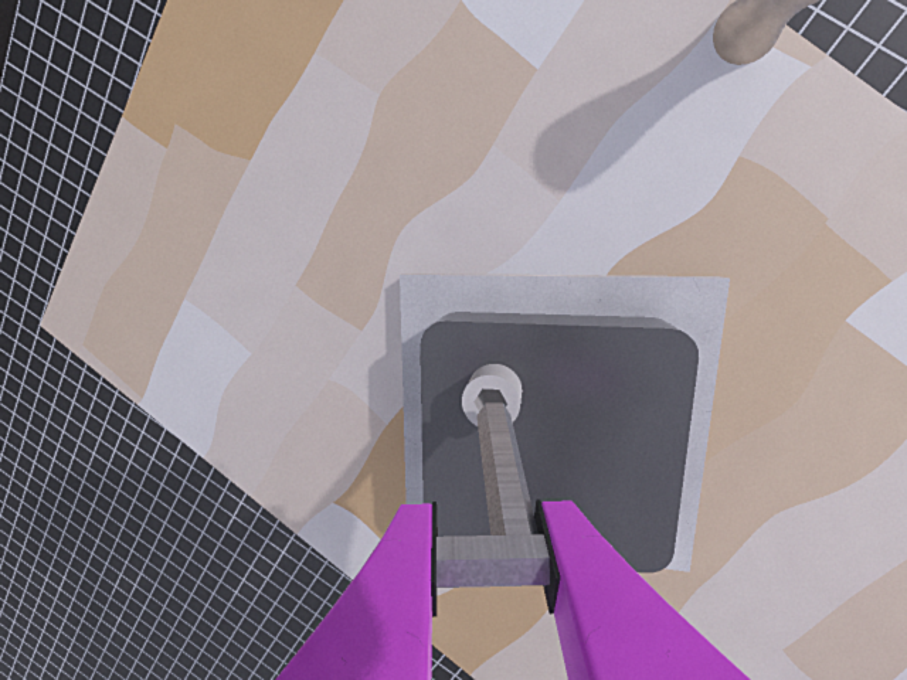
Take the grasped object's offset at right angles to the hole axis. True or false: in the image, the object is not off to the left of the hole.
True
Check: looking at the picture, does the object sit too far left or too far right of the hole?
Too far right
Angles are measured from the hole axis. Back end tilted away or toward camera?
away
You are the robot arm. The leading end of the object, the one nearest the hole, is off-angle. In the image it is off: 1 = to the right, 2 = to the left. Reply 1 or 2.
2
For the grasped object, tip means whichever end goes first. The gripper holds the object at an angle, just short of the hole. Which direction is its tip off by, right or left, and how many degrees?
Left, 16 degrees
